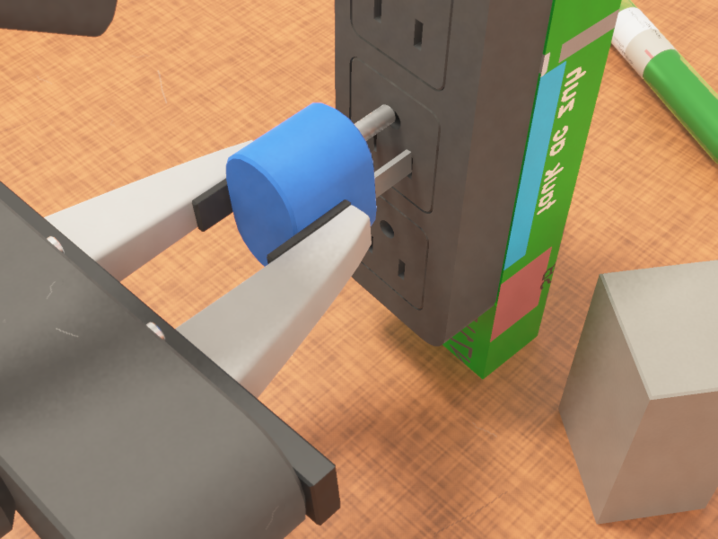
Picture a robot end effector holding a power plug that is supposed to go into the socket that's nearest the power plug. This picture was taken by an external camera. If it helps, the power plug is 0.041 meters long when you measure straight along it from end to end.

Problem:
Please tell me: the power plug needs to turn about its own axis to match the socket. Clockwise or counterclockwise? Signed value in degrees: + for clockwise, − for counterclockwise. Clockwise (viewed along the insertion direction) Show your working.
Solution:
Across its tip, its midline runs from (369, 119) to (412, 144)
Matched to the socket, that would run from (369, 117) to (412, 146)
So it's rolled about 5° counterclockwise
Answer: 5
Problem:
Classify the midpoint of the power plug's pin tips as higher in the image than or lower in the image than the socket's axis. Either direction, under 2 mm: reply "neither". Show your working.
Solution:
Tip at (390, 132), socket at (391, 137)
Gap along the axis ≈ 0.6 mm
Pushed straight in, it lands at (392, 131)
Its miss has a component of 4.9 px up in the image
Scale that way ≈ 4.19 px/mm
Offset = 4.9 / 4.19 = 1.2 mm
Answer: neither
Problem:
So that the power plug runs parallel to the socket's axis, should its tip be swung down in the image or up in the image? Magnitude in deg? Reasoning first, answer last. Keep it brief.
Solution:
Tip at (390, 132)
30 mm back along its center line: (298, 196)
If it were straight, that would be at (293, 191)
The difference has a component of 6.3 px down in the image
At about 4.45 px/mm, that's 6.3 / 4.45 = 1.4 mm
Its back end leans asin(1.4 / 30) = 3° that way, so its tip points up in the image
Answer: down, 3 deg
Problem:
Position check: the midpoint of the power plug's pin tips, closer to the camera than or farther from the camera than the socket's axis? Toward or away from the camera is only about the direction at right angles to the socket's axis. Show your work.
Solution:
Tip at (390, 132), socket at (391, 137)
Gap along the axis ≈ 0.6 mm
Pushed straight in, it lands at (392, 131)
Its miss has a component of 3.7 px closer to the camera
Scale that way ≈ 2.18 px/mm
Offset = 3.7 / 2.18 = 1.7 mm
Answer: closer
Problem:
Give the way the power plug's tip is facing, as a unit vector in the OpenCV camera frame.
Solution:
[0.71, -0.54, 0.45]
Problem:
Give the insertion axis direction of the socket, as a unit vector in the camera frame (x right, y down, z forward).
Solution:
[0.74, -0.51, 0.43]
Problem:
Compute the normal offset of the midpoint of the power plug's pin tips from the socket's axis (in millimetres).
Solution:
2.1 mm
